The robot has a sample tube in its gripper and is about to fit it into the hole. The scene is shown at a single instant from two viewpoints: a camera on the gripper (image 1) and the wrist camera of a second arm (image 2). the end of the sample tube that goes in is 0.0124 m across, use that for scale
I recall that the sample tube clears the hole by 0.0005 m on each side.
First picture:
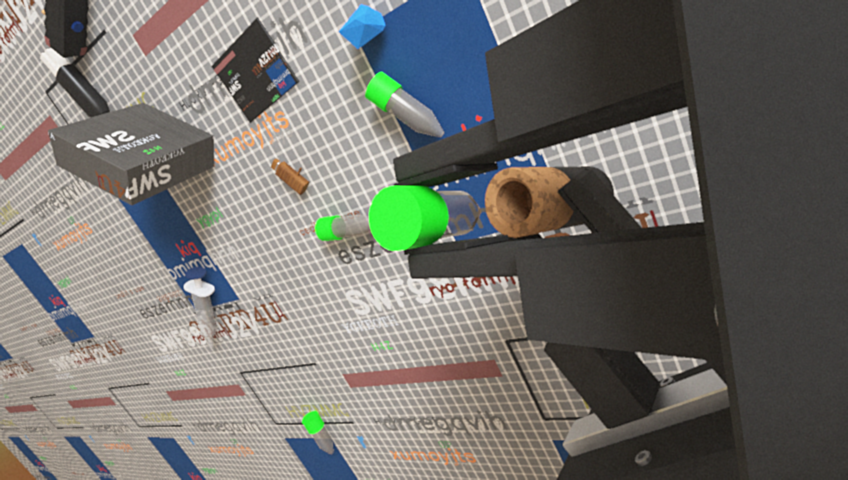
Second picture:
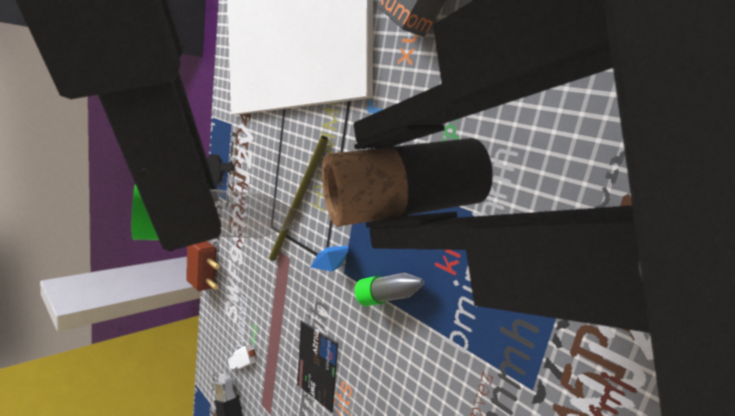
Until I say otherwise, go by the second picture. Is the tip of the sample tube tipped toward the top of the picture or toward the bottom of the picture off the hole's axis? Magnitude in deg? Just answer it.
Down, 12°
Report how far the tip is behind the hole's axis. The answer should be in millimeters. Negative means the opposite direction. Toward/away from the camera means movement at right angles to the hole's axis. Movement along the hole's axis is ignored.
1.9
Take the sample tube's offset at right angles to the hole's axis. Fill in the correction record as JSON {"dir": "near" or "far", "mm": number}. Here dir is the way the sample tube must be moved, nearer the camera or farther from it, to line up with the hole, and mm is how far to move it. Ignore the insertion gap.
{"dir": "near", "mm": 1.9}
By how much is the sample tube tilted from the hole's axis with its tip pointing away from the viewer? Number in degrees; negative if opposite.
6
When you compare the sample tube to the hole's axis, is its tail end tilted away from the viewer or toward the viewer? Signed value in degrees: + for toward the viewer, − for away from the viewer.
6
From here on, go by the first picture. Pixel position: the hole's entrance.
(511, 202)
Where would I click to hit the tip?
(476, 211)
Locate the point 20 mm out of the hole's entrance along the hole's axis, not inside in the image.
(469, 207)
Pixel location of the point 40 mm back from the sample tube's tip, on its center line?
(399, 218)
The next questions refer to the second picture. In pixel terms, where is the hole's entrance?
(330, 190)
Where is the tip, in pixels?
(301, 217)
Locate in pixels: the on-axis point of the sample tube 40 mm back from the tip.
(144, 209)
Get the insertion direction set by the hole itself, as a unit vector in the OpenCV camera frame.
[0.94, -0.15, 0.31]
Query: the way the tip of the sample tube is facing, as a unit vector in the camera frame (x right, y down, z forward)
[0.92, 0.06, 0.40]
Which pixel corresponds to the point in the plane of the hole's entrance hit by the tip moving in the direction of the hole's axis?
(332, 213)
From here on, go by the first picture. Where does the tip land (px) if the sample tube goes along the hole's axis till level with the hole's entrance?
(494, 209)
